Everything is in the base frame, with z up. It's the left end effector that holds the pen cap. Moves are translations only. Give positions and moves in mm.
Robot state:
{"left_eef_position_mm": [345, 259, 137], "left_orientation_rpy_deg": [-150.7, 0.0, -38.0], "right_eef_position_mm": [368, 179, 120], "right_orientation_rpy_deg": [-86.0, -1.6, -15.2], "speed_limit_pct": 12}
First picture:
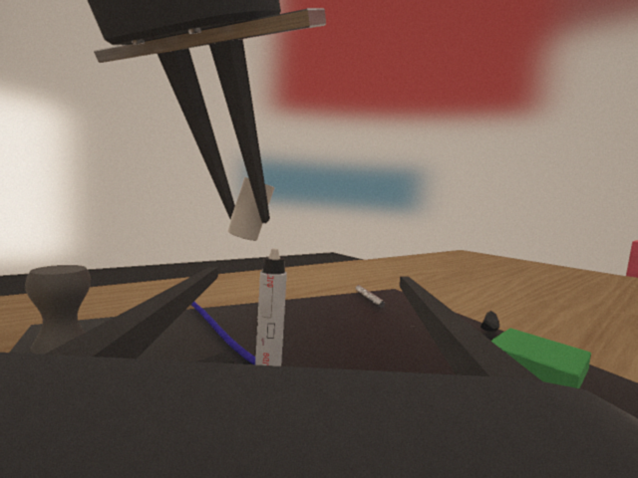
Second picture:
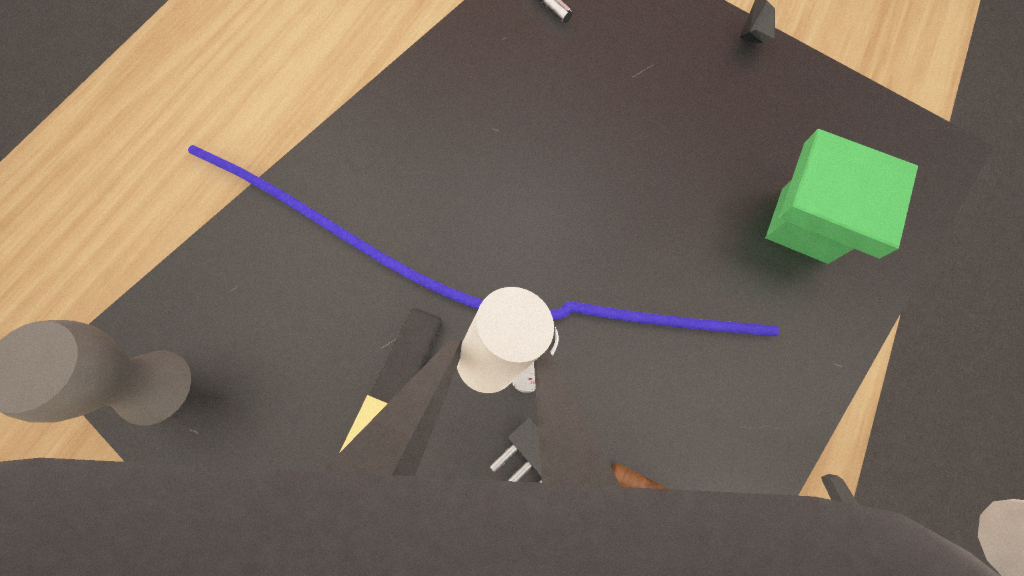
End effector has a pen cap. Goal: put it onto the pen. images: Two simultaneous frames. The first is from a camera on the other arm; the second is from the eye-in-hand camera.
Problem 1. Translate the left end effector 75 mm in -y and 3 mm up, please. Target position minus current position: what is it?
[0, -75, 3]
